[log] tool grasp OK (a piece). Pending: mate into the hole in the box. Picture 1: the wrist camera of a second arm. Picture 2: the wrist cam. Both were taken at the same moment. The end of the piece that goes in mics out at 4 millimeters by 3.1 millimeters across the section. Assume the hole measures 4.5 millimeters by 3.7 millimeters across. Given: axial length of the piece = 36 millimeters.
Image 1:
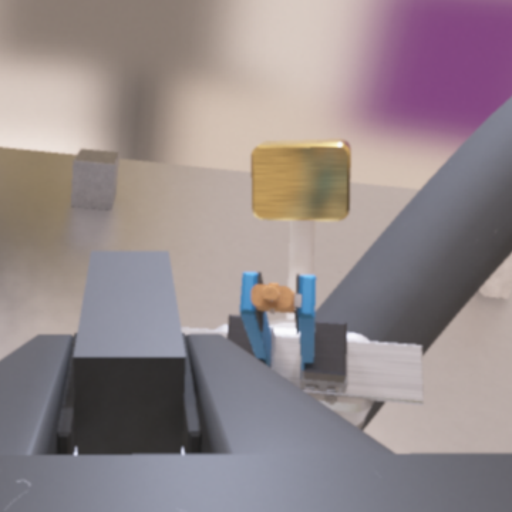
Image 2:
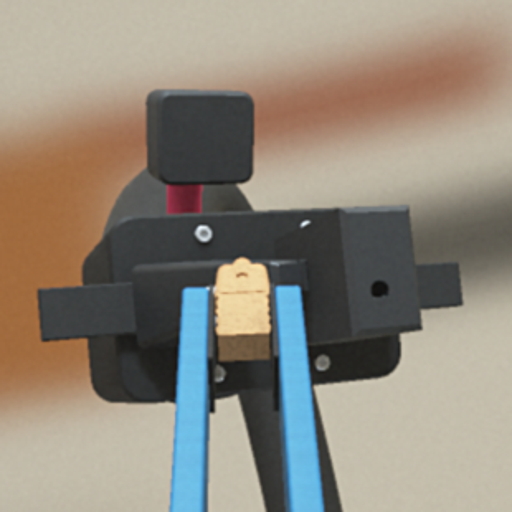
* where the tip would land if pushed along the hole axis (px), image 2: (239, 268)
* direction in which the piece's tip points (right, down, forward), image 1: [-0.27, -0.18, -0.95]
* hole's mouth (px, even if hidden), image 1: (136, 323)
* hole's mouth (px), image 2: (380, 290)
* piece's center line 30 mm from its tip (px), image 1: (277, 302)
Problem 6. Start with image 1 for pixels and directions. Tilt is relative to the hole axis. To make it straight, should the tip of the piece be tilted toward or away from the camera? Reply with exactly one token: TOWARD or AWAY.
AWAY
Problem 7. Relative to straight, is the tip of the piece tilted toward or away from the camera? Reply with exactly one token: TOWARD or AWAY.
TOWARD
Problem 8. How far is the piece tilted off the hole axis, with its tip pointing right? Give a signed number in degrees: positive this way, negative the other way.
-9
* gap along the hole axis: 1.6 mm
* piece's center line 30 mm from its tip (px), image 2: (243, 331)
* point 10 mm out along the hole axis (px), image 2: (400, 285)
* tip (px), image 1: (269, 294)
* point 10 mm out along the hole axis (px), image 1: (135, 304)
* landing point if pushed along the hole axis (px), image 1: (271, 297)
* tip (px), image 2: (242, 267)
